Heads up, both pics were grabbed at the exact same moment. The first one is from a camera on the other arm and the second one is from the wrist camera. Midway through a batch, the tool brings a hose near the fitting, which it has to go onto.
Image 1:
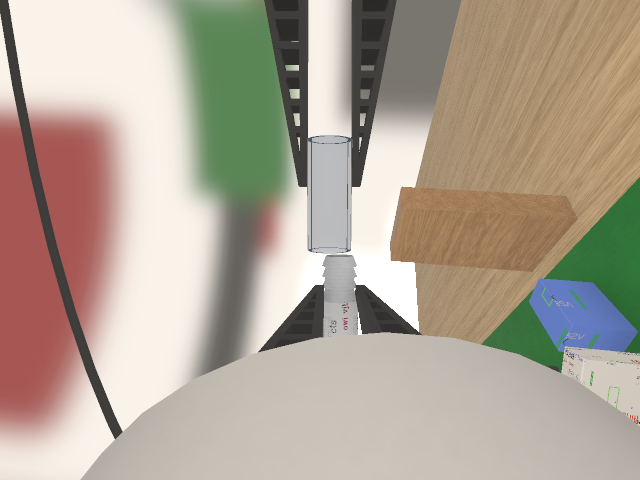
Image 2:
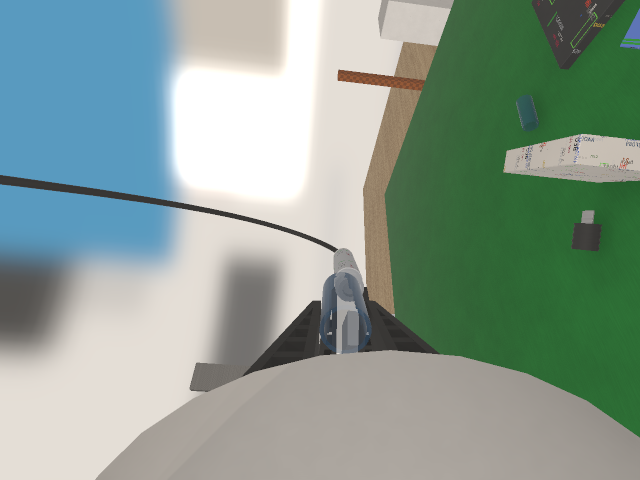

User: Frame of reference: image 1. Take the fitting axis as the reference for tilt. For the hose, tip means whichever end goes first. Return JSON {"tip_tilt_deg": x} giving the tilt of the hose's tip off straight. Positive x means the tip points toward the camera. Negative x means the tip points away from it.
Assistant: {"tip_tilt_deg": -3}
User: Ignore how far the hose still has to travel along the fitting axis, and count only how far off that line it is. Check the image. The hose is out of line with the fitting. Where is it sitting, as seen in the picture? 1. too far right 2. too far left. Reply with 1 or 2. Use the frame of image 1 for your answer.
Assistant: 2
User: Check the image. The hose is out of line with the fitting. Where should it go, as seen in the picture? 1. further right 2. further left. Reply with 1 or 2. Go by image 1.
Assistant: 1
